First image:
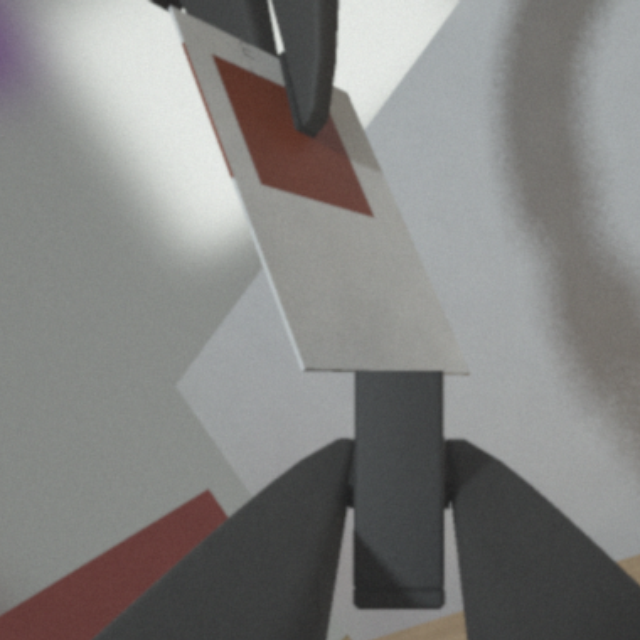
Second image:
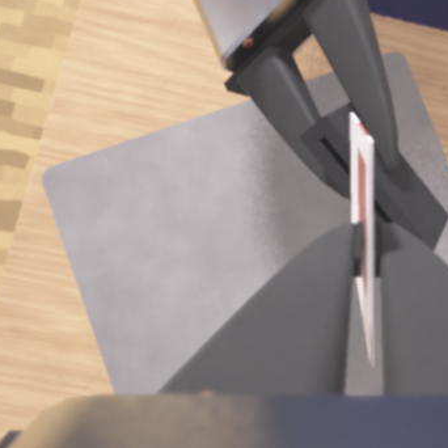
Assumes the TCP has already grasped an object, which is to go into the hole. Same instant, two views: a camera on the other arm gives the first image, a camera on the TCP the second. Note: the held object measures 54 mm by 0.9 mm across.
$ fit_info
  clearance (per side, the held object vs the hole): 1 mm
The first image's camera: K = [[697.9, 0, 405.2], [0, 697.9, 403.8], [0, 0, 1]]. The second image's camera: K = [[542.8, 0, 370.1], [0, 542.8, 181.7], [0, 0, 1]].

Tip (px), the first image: (398, 372)
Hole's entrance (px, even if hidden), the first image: (401, 397)
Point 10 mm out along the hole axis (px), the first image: (401, 352)
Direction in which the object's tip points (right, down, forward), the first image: [0.36, 0.89, -0.26]
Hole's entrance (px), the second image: (366, 194)
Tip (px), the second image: (352, 183)
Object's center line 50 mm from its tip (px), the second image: (361, 217)
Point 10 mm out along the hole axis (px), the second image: (358, 203)
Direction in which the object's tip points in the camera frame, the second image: [-0.08, -0.20, 0.98]
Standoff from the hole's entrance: 4.2 mm
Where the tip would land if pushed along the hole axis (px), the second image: (355, 179)
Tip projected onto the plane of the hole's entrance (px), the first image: (398, 393)

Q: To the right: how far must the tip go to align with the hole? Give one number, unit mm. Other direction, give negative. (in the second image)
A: 4.2

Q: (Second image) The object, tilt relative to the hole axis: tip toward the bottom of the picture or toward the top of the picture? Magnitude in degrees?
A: Down, 7 deg

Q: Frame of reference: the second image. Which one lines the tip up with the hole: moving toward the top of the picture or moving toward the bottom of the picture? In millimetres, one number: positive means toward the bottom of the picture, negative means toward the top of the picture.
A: 5.6

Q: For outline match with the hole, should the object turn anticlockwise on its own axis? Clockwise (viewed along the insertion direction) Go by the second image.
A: Yes

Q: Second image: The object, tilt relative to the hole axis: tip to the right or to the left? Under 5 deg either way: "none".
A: Left

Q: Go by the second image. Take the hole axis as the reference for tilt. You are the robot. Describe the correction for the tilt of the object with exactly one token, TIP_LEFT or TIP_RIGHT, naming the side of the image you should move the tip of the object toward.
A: TIP_RIGHT

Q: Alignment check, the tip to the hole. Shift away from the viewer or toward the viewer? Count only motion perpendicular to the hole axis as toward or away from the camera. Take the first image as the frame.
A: Away

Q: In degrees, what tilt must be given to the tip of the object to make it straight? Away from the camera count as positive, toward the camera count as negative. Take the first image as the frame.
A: +9°
